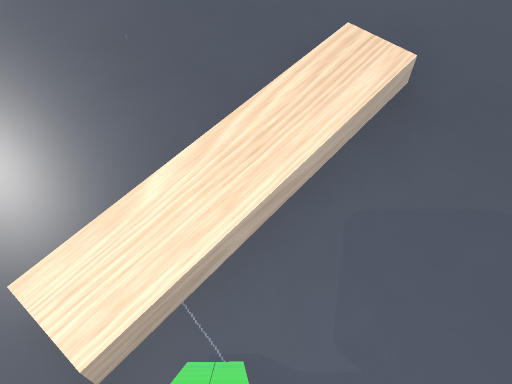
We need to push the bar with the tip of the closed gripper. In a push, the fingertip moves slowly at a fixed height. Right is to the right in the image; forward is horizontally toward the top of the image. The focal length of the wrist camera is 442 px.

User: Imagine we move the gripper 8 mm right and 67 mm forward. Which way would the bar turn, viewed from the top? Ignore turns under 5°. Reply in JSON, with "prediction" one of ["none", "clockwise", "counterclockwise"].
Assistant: {"prediction": "clockwise"}
